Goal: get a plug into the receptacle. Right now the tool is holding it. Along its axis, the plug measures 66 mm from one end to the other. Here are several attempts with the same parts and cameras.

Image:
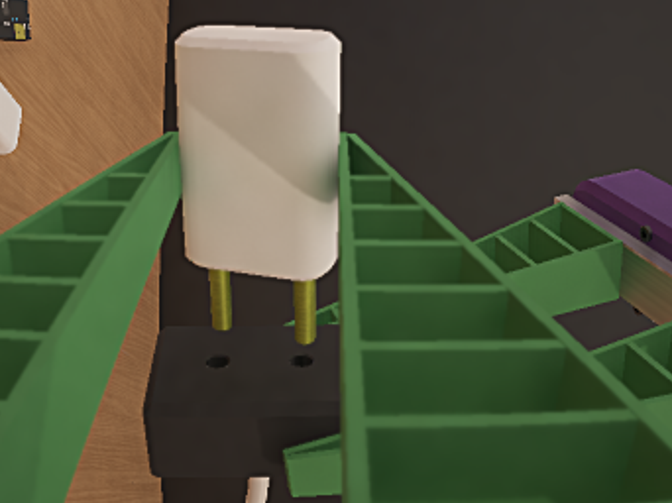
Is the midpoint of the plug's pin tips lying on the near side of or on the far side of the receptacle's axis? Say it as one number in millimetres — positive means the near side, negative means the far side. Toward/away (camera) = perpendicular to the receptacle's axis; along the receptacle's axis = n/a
2.7
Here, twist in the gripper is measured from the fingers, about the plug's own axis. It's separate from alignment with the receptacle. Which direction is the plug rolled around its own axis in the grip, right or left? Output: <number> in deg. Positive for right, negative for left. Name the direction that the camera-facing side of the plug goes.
-15
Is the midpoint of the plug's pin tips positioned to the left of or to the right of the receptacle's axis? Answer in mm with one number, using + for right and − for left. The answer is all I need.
1.0
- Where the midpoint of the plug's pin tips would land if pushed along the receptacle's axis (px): (263, 367)
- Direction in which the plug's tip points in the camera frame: [-0.02, 0.93, 0.37]

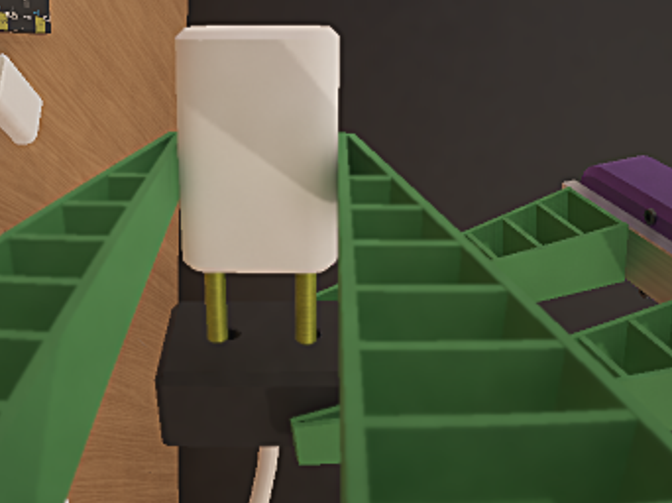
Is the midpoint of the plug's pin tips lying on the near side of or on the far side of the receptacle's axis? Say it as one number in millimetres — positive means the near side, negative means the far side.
14.6
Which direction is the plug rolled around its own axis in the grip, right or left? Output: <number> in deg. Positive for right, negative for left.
0
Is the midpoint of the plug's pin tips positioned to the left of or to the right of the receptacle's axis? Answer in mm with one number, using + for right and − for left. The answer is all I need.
-1.7
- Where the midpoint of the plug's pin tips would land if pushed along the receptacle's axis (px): (262, 368)
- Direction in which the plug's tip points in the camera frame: [-0.01, 0.96, 0.27]

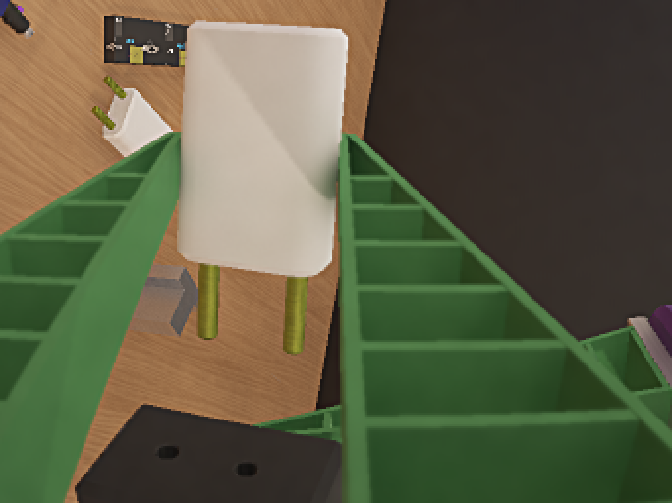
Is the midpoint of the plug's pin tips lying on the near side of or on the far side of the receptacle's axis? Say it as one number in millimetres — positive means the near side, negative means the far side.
-3.4
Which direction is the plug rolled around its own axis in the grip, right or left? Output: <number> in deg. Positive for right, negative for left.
-14
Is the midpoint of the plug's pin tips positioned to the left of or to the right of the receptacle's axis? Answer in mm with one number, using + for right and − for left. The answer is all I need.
10.8
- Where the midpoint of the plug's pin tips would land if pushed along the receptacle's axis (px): (253, 447)
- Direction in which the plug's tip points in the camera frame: [-0.07, 0.98, 0.17]

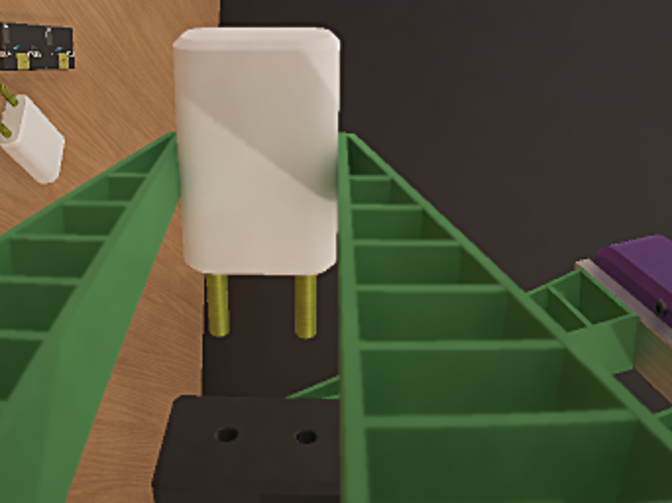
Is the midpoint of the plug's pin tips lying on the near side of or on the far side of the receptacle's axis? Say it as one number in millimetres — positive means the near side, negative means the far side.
0.0
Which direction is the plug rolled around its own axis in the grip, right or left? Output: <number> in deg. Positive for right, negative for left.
0
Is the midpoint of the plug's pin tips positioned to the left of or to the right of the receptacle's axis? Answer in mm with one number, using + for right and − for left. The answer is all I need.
0.0
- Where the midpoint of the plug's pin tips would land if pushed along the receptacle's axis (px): (266, 435)
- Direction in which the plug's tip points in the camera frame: [-0.02, 0.93, 0.37]

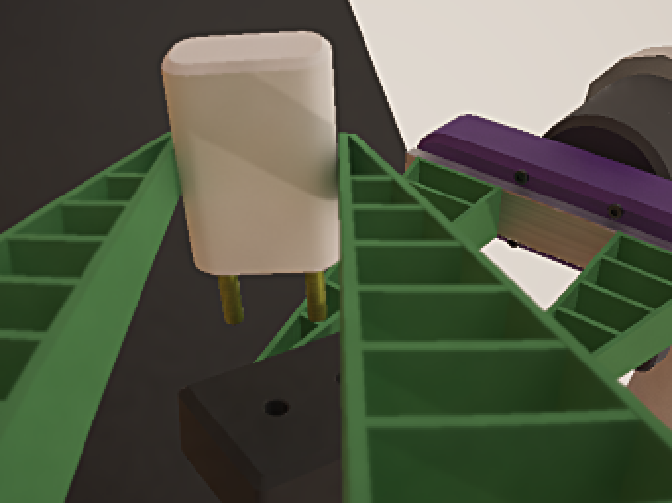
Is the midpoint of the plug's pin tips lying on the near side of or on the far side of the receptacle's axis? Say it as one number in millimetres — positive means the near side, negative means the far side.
-13.3
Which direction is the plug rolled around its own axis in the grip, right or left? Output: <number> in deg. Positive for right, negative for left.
0
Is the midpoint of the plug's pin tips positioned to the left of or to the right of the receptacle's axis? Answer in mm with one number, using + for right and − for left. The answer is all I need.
-9.1
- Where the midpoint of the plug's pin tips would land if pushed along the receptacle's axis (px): (274, 352)
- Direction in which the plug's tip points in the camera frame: [0.05, 0.84, 0.53]

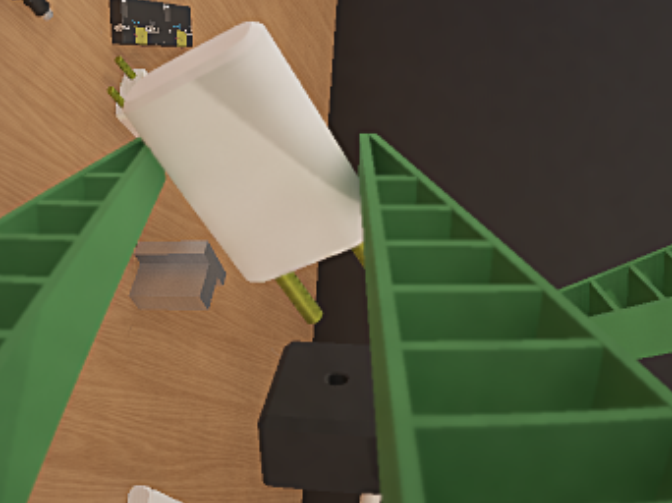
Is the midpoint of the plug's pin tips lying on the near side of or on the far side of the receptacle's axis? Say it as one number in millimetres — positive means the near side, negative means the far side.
-0.8
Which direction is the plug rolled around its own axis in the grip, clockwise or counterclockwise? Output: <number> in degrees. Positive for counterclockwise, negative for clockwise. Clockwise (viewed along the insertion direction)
-5
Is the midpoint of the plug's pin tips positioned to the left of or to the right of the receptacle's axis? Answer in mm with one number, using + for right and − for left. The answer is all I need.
-5.6
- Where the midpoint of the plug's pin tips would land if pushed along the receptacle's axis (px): (353, 378)
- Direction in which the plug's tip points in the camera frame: [0.48, 0.75, 0.45]

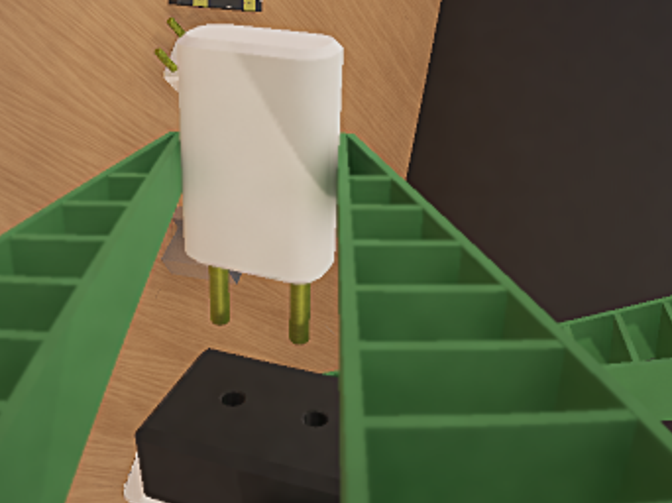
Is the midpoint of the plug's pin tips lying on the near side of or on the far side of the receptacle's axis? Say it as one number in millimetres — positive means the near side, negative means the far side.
-13.7
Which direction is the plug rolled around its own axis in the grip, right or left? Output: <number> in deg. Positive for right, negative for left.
-20
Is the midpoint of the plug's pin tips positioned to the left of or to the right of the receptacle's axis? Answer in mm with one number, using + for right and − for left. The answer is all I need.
-2.7
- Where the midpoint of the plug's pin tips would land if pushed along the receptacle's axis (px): (260, 370)
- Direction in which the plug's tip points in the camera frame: [-0.04, 0.91, 0.40]
